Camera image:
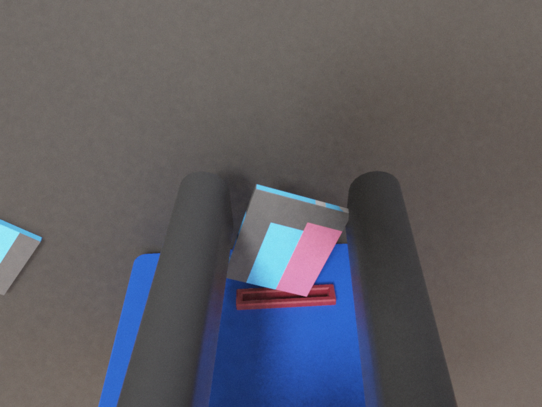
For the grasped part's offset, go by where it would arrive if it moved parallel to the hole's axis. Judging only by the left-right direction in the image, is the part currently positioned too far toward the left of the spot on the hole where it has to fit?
Yes
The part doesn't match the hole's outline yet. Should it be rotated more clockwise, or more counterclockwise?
It should be rotated more counterclockwise.
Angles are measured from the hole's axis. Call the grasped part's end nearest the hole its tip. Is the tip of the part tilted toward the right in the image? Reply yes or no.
no
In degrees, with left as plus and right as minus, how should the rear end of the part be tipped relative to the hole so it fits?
+19°
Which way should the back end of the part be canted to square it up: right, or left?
It should be canted left.
